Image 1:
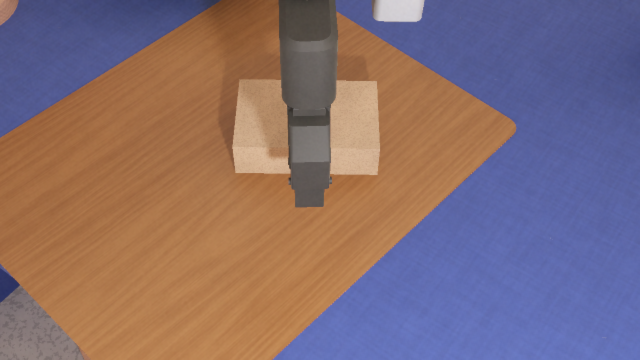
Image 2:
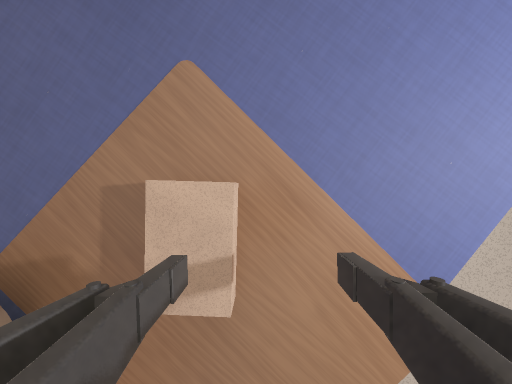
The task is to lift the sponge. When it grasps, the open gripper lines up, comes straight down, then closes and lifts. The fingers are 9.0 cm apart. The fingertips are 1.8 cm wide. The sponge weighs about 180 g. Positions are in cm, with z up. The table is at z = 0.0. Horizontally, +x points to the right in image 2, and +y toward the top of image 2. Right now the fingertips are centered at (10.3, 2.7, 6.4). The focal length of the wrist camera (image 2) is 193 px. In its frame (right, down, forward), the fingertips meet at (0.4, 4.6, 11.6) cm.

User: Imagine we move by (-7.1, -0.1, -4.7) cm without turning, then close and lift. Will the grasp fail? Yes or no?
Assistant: Yes
